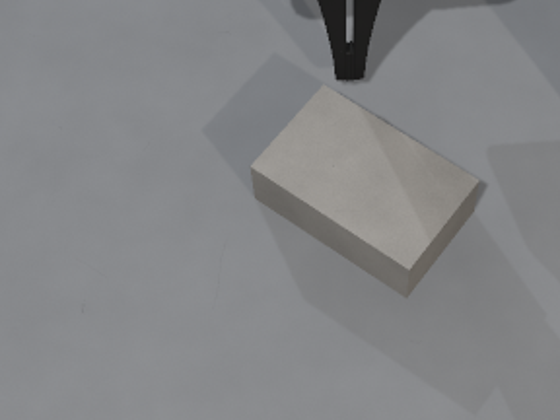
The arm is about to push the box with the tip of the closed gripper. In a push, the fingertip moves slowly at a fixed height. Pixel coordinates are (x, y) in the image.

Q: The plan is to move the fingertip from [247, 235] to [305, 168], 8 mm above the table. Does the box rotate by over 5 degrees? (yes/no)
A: yes
